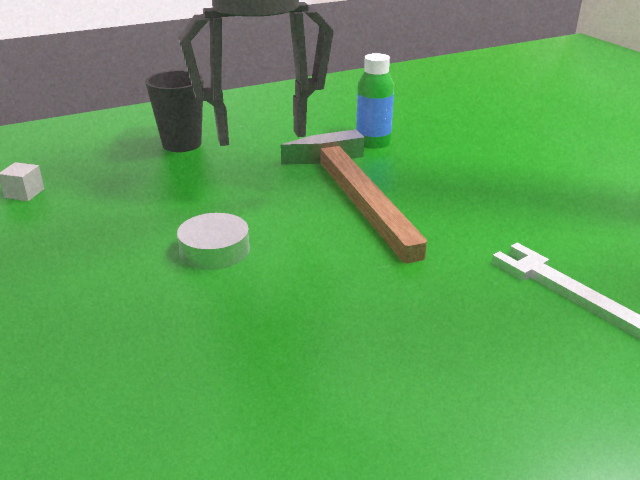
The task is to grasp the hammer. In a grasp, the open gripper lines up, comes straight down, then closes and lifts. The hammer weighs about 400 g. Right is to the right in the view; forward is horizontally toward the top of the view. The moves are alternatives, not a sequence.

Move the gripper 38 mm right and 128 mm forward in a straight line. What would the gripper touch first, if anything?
Nothing

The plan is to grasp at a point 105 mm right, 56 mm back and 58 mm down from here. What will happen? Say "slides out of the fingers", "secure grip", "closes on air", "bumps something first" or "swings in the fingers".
swings in the fingers

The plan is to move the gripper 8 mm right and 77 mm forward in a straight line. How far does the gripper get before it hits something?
All the way

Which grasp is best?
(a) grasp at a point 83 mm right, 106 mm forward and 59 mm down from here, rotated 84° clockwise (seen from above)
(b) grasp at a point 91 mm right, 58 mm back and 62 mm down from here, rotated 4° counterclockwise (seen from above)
(a)

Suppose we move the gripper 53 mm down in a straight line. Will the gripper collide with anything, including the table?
No
